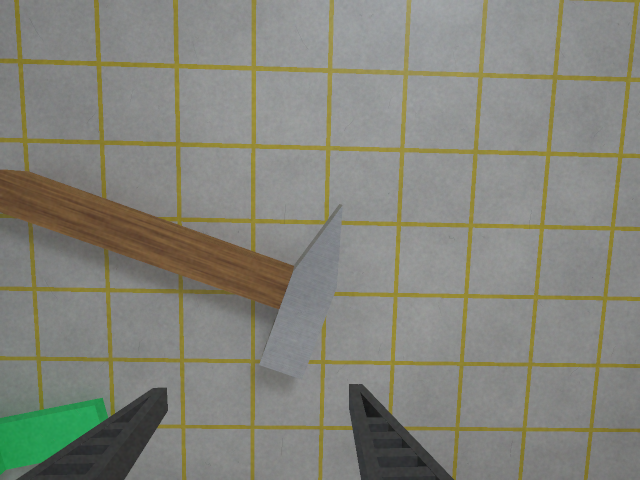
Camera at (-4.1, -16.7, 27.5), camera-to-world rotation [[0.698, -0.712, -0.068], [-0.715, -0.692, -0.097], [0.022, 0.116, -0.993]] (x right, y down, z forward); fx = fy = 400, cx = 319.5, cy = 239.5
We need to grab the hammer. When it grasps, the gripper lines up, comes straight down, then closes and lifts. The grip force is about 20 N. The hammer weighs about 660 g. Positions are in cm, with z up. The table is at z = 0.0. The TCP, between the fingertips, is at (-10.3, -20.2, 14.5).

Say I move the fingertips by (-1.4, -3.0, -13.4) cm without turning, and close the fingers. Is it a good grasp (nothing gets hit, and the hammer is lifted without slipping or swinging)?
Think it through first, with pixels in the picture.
Open fingertips: (256, 340) and (347, 339)
Their height above the table: 1.1 cm
Way in: clear.
The fingers overlap it by 1.9 cm from their tips.
Width at the pads: 3.2 cm
Once gripped, the pads press on it about 15° from head-on.
Weight: about 660 g
Center of mass: (289, 294), 3.3 cm horizontally from the middle of where it's gripped
That's more twist than the pads can resist.
Answer: No.

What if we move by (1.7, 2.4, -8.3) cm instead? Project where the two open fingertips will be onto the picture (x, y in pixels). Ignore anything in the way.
(210, 269) and (325, 268)

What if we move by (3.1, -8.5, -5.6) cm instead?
(378, 409) and (502, 406)

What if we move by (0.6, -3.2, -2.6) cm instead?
(258, 407) and (408, 404)

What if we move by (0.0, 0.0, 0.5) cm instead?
(162, 406) and (350, 403)
